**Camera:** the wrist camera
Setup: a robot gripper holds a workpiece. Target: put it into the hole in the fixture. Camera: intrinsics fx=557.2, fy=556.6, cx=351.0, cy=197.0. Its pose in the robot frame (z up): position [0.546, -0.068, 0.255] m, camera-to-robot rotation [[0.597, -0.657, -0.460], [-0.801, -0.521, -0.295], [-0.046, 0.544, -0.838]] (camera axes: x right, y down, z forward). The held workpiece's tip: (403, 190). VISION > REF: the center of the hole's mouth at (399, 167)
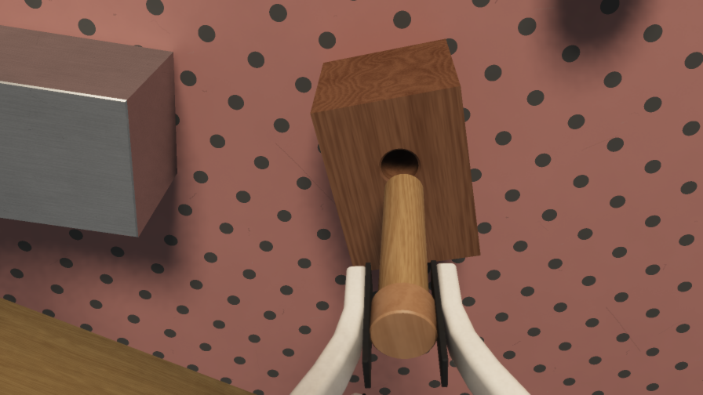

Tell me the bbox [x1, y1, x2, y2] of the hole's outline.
[381, 150, 418, 183]
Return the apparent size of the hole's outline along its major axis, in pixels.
38
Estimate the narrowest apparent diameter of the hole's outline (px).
32
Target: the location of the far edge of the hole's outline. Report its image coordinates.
(400, 183)
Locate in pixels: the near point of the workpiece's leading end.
(402, 173)
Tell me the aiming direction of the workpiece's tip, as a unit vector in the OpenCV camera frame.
[0.08, -0.53, 0.84]
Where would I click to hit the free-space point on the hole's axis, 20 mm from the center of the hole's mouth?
(401, 193)
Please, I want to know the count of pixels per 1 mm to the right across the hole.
2.5
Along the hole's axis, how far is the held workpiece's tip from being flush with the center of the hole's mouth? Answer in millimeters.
17.4 mm
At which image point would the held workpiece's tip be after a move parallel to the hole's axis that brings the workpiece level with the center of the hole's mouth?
(402, 168)
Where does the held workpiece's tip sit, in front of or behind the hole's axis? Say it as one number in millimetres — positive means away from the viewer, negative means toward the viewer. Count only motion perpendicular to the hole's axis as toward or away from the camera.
0.5
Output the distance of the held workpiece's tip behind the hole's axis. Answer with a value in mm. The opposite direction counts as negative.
0.5
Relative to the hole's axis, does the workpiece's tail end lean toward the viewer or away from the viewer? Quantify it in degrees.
1° toward
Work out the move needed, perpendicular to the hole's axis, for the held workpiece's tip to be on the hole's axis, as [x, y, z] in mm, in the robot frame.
[-0.3, 1.1, 0.0]
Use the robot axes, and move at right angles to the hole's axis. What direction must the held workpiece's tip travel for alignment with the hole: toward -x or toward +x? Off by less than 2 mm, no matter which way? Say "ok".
ok
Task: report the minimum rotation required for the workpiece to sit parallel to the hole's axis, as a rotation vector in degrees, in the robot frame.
[2, 1, 0]
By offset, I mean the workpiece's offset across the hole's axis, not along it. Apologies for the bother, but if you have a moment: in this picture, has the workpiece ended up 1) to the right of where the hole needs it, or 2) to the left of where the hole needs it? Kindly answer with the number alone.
1
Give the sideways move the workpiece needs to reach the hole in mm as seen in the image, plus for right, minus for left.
-1.1 mm
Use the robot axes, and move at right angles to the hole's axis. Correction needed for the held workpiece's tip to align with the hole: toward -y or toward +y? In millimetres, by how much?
1.1 mm +y
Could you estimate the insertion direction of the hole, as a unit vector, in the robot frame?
[0.00, 0.00, -1.00]
